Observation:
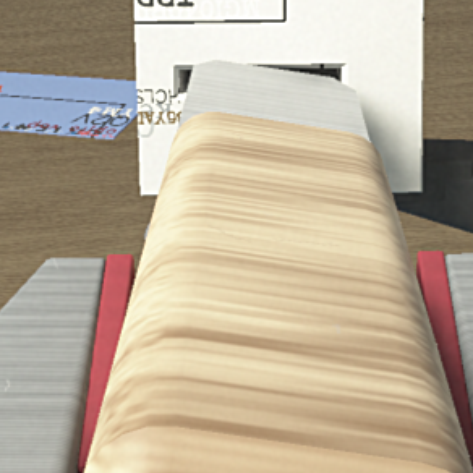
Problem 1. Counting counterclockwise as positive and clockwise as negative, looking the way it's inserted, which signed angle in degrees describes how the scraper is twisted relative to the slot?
-10°
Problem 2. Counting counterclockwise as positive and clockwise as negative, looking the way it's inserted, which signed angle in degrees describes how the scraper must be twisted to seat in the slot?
10°
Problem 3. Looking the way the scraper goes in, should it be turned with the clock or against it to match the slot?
Against it
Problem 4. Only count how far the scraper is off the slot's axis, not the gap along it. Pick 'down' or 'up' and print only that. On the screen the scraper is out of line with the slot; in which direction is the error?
up
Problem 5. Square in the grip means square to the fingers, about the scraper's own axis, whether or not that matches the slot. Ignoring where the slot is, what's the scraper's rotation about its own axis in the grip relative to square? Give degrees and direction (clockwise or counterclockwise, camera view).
10° clockwise
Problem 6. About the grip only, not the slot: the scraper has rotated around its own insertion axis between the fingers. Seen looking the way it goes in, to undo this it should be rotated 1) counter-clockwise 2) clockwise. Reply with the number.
1
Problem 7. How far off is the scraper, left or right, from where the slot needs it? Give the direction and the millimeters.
1.7 mm right
